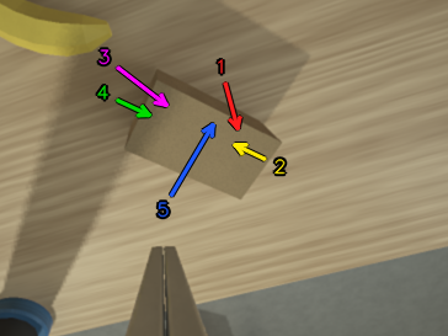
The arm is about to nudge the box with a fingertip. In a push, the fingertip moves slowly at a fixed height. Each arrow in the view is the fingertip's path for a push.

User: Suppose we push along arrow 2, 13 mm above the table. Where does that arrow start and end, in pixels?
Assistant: From (264, 158) to (235, 145)

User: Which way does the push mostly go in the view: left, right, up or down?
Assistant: left

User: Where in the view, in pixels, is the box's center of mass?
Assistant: (198, 133)

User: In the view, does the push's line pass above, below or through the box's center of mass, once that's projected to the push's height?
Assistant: Through it

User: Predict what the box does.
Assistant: It slides along with almost no turn.
